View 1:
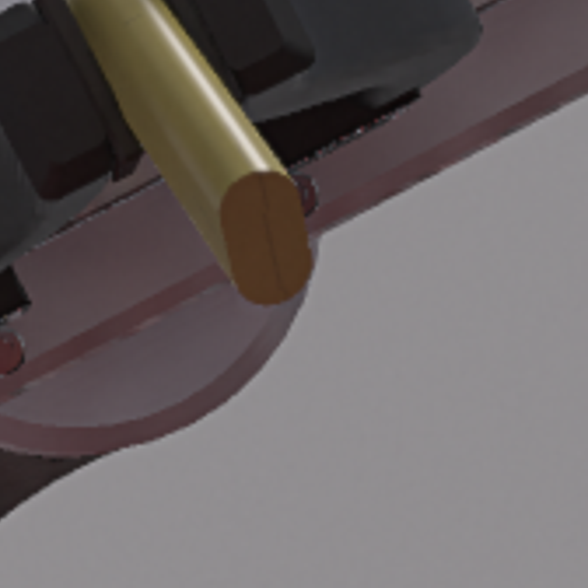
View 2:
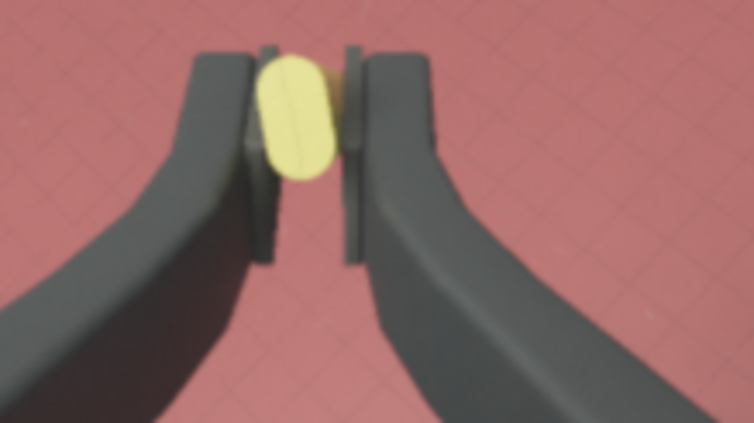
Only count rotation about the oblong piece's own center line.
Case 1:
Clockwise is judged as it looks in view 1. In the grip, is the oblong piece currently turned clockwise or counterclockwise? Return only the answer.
Clockwise
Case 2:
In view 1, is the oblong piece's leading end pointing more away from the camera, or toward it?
Toward
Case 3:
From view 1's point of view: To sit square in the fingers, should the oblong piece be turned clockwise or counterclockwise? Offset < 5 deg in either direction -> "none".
Counterclockwise
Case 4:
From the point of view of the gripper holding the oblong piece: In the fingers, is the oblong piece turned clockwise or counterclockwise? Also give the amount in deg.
Counterclockwise, 10 deg
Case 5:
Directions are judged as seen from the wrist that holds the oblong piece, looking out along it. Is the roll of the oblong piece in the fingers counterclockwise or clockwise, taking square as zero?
Counterclockwise
